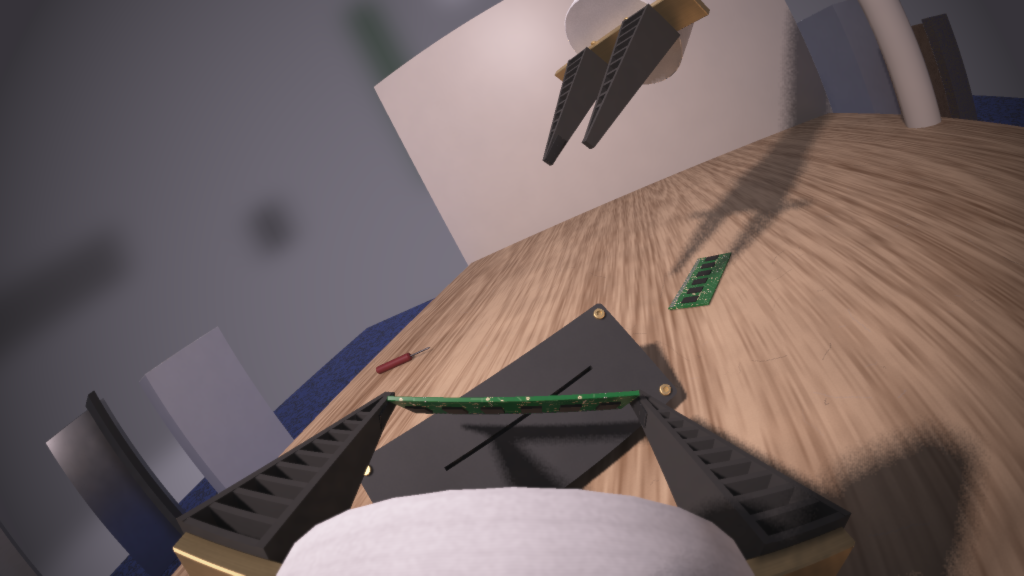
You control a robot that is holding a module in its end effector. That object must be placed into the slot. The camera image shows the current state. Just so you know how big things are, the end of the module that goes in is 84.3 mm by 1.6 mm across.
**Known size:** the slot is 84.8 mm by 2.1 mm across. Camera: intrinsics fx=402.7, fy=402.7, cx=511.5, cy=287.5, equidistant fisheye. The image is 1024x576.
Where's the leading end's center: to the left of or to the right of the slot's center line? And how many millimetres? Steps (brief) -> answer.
Leading end at (517, 412), slot at (521, 418)
Gap along the axis ≈ 23.8 mm
Pushed straight in, it lands at (516, 422)
Its miss has a component of 4.9 px to the left
Scale that way ≈ 2.18 px/mm
Offset = 4.9 / 2.18 = 2.2 mm
=> left, 2.2 mm
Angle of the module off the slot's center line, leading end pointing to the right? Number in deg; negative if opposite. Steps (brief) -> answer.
Leading end at (517, 412)
30 mm back along its center line: (511, 400)
If it were straight, that would be at (517, 393)
The difference has a component of 6.1 px to the left
At about 3.01 px/mm, that's 6.1 / 3.01 = 2.0 mm
Its tail end leans asin(2.0 / 30) = 4° that way, so its leading end points to the right
=> +4
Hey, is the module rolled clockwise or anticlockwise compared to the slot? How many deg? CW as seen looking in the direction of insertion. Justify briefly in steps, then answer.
Across its leading end, its midline runs from (420, 411) to (616, 407)
Matched to the slot, that would run from (436, 467) to (594, 354)
So it's rolled about 35° clockwise
=> clockwise, 35 deg
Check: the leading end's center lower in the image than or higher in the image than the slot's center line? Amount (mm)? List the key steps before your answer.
Leading end at (517, 412), slot at (521, 418)
Gap along the axis ≈ 23.8 mm
Pushed straight in, it lands at (516, 422)
Its miss has a component of 4.4 px toward the bottom of the picture
Scale that way ≈ 2.1 px/mm
Offset = 4.4 / 2.1 = 2.1 mm
=> lower, 2.1 mm
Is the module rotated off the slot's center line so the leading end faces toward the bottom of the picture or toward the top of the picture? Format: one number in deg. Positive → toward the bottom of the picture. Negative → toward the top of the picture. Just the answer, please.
-5
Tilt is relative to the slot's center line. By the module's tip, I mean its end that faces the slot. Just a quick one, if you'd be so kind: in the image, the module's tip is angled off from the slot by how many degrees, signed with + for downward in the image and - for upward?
-5°
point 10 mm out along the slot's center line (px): (522, 413)
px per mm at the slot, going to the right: 2.2
